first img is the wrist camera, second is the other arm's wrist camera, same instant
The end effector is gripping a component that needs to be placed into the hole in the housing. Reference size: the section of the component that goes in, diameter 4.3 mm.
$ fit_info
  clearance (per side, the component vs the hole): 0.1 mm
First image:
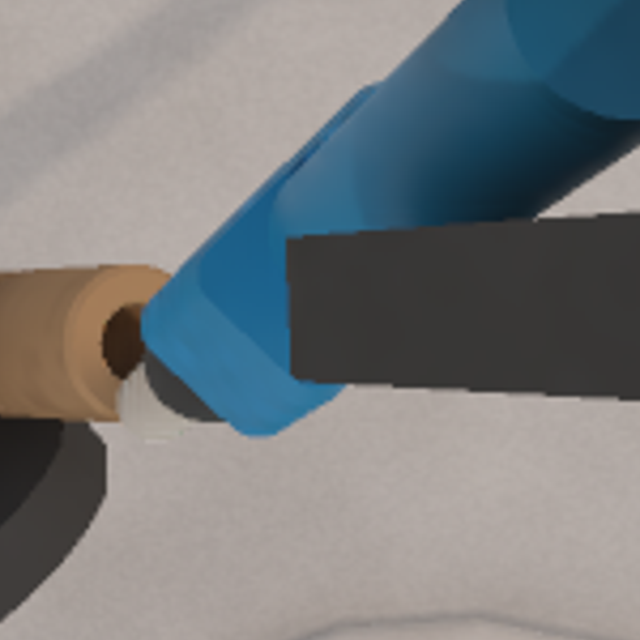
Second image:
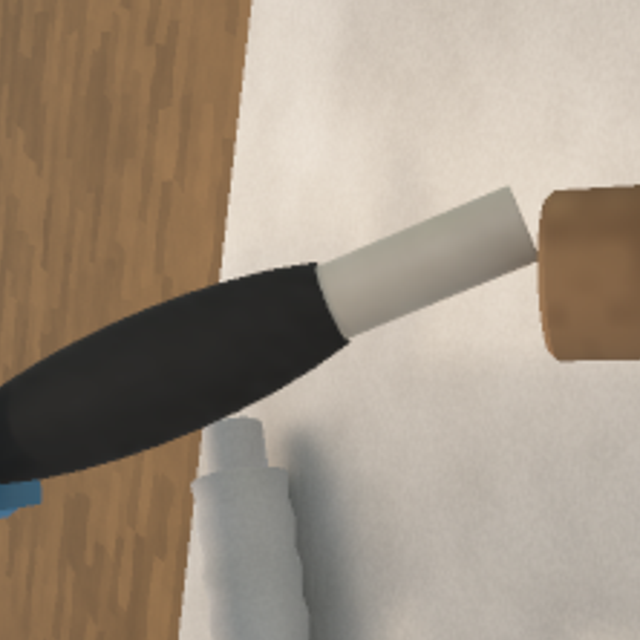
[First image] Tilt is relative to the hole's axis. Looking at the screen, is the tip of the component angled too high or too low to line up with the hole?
Too low

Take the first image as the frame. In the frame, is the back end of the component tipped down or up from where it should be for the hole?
up

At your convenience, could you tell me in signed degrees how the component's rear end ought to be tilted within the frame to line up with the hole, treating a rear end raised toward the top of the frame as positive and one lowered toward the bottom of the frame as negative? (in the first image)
-10°

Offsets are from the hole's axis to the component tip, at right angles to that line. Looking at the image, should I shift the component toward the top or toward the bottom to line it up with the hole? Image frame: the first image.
Shift it toward the top of the image.

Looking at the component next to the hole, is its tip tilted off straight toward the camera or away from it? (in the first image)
Its tip is tilted off away from the camera.

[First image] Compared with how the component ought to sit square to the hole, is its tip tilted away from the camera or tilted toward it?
Away from the camera

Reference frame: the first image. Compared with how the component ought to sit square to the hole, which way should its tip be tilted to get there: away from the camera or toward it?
Toward it
